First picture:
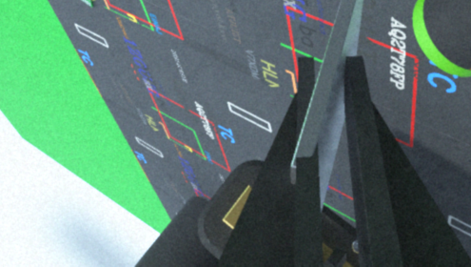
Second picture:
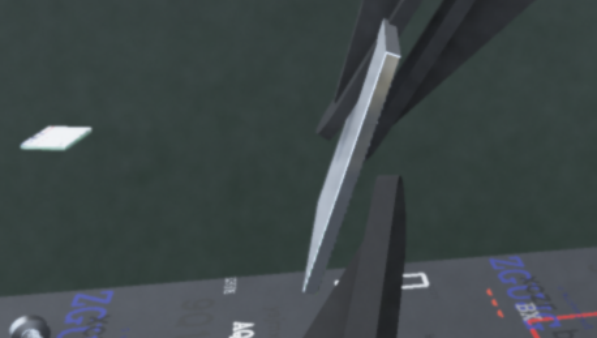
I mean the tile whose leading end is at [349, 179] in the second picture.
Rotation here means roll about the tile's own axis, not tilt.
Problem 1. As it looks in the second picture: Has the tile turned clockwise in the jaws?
no

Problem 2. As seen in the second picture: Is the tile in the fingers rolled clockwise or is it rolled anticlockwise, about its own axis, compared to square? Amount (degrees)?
anticlockwise, 15 degrees

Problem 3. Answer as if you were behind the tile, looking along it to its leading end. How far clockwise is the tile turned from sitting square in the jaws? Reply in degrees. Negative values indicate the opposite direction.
15
